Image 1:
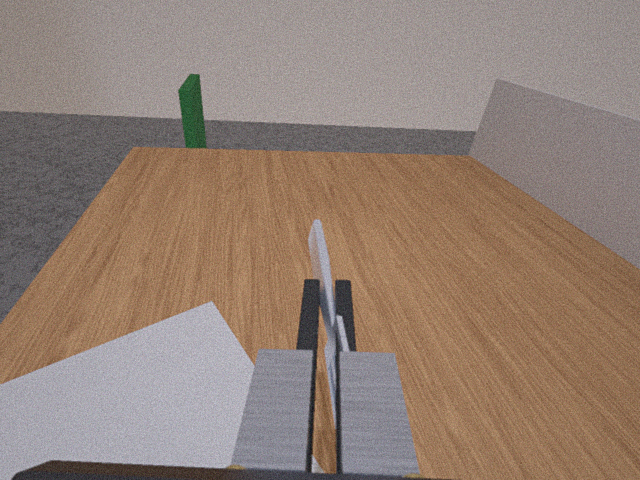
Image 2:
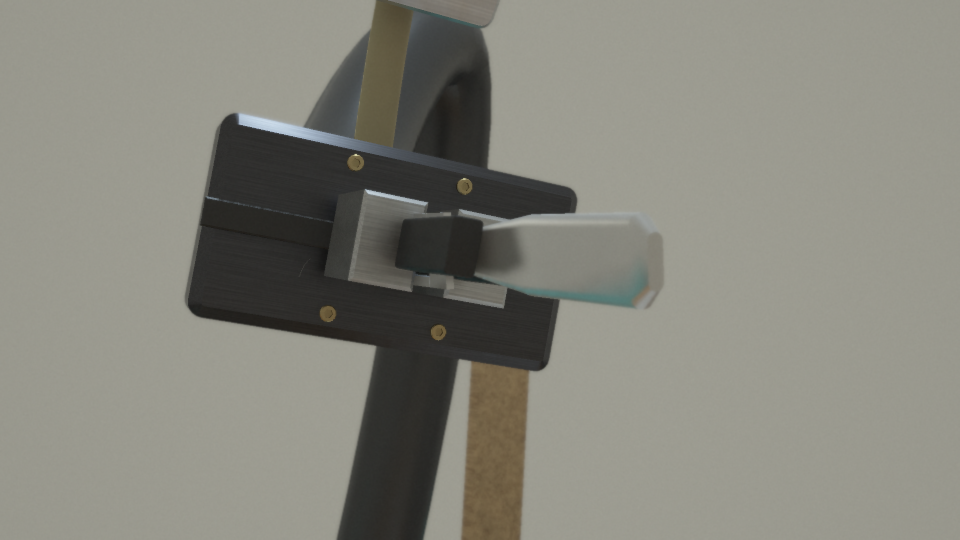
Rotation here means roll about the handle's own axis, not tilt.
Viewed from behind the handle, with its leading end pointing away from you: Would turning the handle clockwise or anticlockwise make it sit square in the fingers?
Anticlockwise
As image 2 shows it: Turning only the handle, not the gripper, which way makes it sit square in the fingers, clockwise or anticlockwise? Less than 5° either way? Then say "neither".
Clockwise
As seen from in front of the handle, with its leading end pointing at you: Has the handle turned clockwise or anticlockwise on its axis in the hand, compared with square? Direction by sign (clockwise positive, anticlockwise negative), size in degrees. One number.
-13
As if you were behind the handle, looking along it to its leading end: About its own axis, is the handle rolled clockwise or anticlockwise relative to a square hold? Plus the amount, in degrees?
13° clockwise
